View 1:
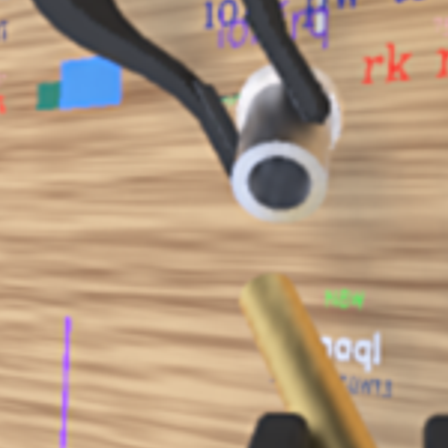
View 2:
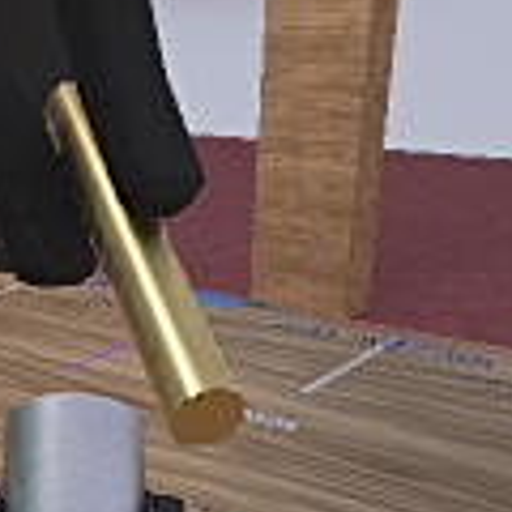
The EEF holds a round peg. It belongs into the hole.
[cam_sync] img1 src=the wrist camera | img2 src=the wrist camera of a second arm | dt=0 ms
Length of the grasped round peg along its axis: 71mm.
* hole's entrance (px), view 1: (279, 183)
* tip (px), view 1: (267, 296)
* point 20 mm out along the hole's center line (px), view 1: (267, 259)
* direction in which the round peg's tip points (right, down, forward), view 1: [-0.30, -0.58, 0.76]
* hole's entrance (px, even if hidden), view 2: (73, 427)
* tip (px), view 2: (207, 418)
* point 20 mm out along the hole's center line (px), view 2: (73, 270)
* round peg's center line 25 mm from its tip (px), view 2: (149, 286)
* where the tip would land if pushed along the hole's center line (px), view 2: (209, 463)
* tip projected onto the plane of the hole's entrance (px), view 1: (270, 275)

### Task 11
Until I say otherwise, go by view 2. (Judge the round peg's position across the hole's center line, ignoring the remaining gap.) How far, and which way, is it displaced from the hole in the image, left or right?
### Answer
14.9 mm right

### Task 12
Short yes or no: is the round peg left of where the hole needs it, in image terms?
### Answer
No

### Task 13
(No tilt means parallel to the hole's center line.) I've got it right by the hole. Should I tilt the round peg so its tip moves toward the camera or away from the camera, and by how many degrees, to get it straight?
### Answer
Tip away from the camera, 16°

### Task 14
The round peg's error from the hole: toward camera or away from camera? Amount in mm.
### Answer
Away from camera, 10.3 mm.

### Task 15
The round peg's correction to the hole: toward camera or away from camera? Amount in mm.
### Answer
Toward camera, 10.3 mm.

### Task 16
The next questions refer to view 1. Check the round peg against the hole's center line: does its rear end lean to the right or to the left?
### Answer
right

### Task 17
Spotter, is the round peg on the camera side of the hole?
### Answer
No

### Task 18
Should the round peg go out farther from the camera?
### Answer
No
